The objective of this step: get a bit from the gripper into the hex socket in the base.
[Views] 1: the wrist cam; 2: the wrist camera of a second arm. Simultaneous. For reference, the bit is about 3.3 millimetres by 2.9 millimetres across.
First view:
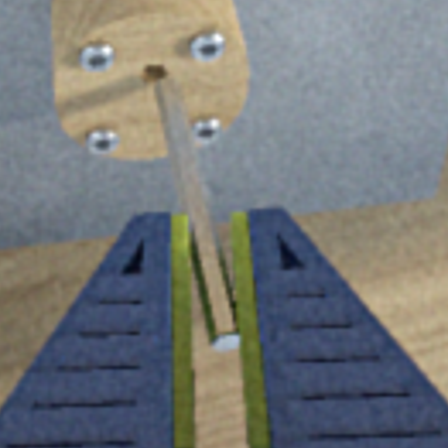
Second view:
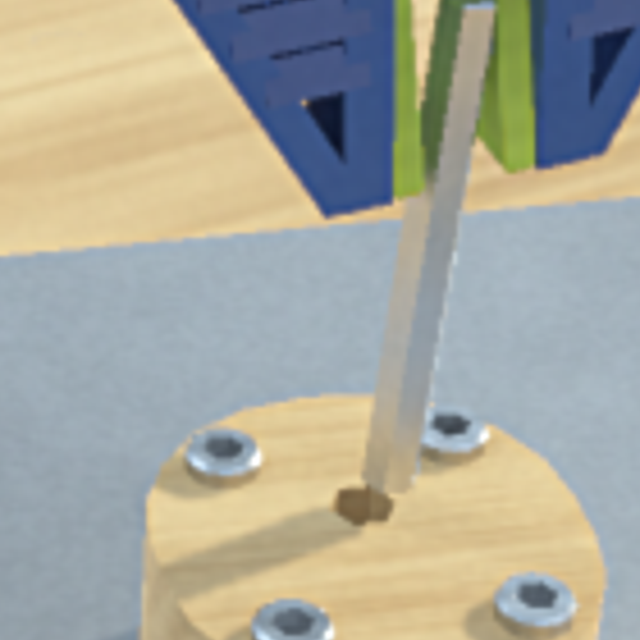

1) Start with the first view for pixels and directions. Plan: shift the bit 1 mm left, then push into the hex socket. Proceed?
No. Tilt the bit's back end 3° left, pivoting on its tip. Roll it 3° clockwise, as seen from its back end. Then make that move, and slide it straight in.
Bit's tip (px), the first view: (166, 84)
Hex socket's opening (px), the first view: (154, 74)
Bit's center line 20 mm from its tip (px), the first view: (202, 234)
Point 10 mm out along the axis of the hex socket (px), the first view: (164, 142)
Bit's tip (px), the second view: (388, 480)
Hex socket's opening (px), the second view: (362, 505)
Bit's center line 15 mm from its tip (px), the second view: (426, 256)
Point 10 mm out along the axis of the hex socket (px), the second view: (377, 360)
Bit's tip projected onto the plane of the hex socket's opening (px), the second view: (386, 503)
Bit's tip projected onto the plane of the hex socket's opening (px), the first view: (164, 73)
